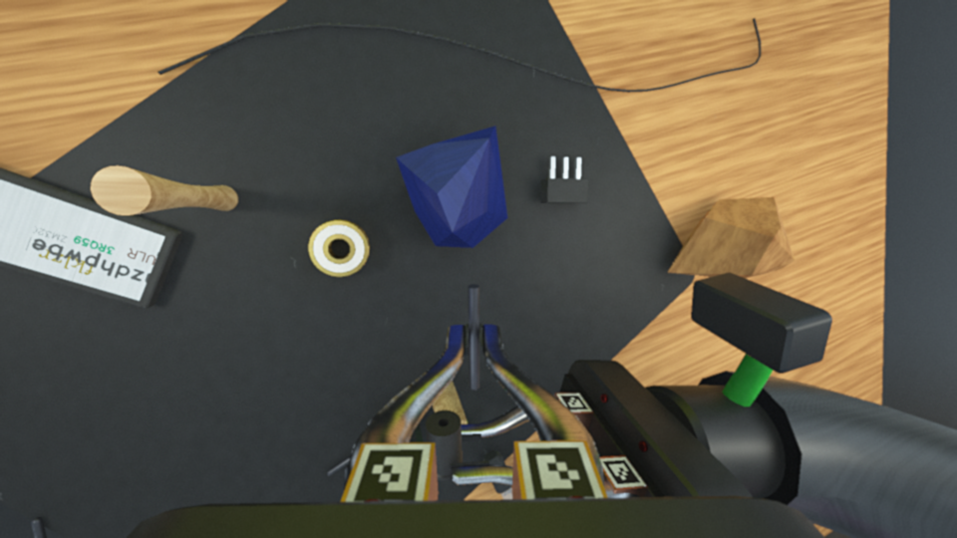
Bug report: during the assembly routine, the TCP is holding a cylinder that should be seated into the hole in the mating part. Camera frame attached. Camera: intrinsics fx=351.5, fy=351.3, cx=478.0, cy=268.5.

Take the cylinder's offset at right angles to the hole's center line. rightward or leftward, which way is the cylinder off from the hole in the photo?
rightward
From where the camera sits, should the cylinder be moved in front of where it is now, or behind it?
in front
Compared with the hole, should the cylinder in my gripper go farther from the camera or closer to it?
It should go closer to the camera.
